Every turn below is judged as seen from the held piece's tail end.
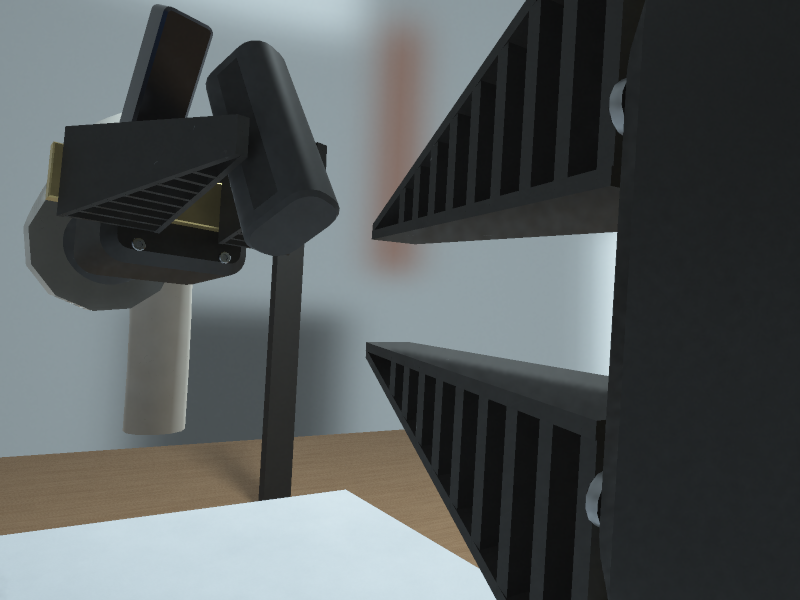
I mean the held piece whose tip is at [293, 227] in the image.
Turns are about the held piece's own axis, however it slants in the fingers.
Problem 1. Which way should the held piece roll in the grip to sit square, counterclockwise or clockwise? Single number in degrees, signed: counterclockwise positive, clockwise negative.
-19

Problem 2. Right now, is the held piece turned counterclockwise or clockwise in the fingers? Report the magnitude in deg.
19 degrees counterclockwise
